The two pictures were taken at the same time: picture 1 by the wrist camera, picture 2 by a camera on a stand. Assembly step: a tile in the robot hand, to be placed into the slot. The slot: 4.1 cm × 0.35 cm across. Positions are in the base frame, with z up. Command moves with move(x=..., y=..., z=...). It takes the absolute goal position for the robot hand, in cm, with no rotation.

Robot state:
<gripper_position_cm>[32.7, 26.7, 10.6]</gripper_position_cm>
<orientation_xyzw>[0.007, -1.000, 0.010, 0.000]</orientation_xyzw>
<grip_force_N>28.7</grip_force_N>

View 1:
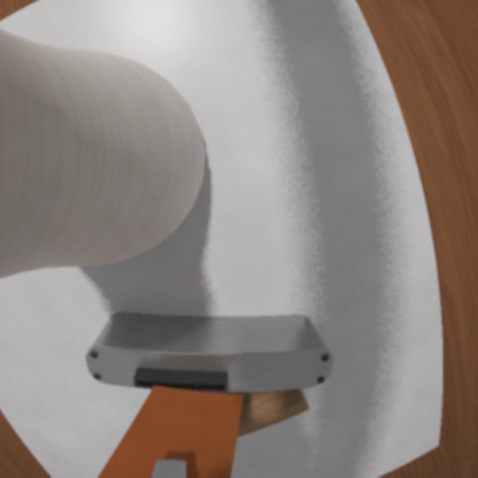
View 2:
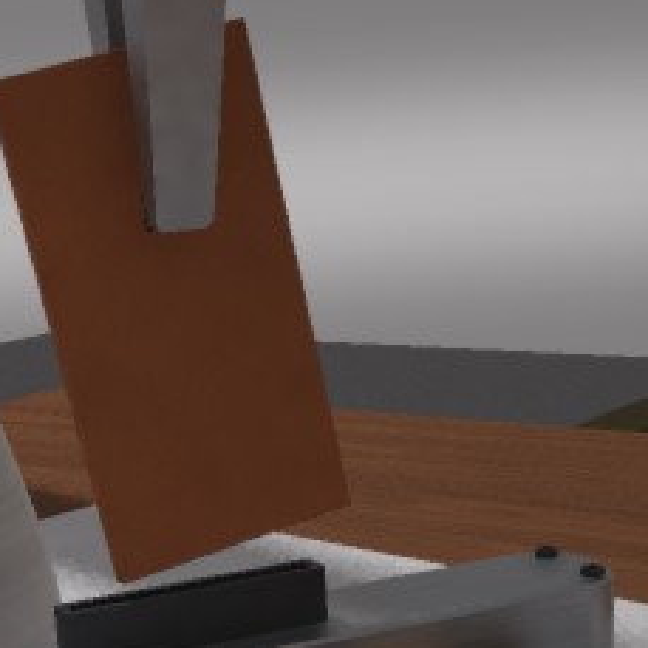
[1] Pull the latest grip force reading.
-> 28.7 N
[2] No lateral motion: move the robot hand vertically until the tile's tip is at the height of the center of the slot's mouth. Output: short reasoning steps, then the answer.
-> Now at [32.7, 26.7, 10.6]
Move by [0.0, 0.0, -0.6]
x: 32.7 + 0.0 = 32.7
y: 26.7 + 0.0 = 26.7
z: 10.6 - 0.6 = 10.0
So: move(x=32.7, y=26.7, z=10.0)
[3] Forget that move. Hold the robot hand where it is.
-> move(x=32.7, y=26.7, z=10.6)
